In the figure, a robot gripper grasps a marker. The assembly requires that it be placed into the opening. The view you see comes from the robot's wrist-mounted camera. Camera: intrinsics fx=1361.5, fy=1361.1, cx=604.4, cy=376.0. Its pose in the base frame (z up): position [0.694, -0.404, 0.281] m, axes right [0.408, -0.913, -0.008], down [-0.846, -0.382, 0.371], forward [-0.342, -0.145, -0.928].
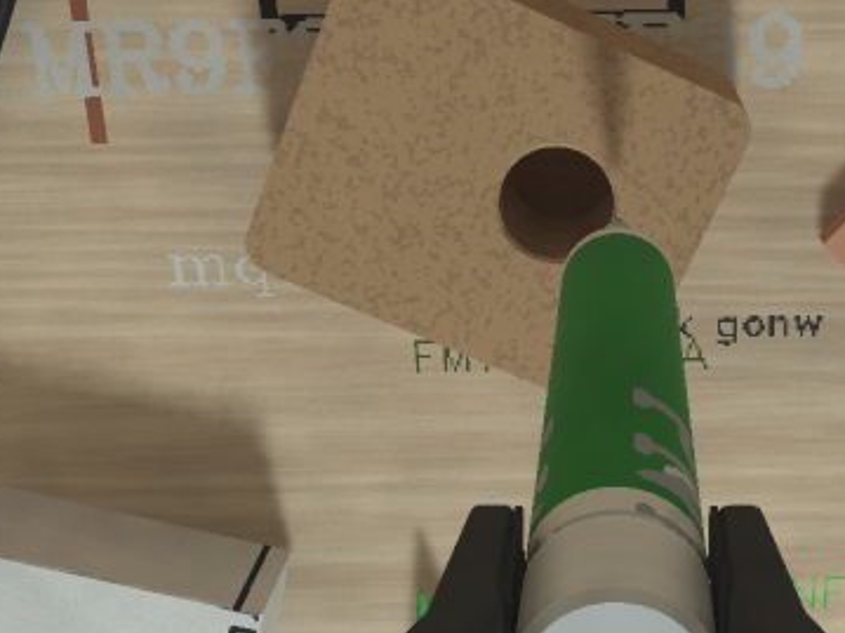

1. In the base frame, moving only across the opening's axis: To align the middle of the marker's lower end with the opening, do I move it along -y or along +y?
+y
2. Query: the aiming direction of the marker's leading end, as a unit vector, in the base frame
[0.00, 0.00, -1.00]
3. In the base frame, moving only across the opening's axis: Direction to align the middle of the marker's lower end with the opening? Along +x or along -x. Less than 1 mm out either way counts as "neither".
-x
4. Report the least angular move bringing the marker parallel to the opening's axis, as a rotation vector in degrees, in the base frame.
[0, 0, 0]
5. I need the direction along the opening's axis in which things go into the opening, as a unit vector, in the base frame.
[0.00, 0.00, -1.00]
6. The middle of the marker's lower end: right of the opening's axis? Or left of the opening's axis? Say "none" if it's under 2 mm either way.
right
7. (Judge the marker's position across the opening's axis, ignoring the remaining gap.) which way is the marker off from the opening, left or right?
right
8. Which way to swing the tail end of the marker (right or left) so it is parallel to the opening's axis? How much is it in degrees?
0 degrees
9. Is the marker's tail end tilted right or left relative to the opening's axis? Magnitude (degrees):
0 degrees
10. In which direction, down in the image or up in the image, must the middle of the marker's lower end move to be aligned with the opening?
up
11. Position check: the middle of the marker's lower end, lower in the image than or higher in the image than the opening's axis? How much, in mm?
1.6 mm lower
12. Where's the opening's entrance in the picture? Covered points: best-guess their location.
(556, 204)
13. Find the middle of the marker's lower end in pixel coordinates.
(618, 222)
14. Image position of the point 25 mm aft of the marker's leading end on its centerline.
(617, 262)
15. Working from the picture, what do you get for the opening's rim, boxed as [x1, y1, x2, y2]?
[498, 147, 613, 259]
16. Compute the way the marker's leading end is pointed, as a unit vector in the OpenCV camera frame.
[0.01, -0.37, 0.93]
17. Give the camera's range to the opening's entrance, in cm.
25.7 cm
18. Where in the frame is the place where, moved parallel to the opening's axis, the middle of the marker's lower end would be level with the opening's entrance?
(618, 212)
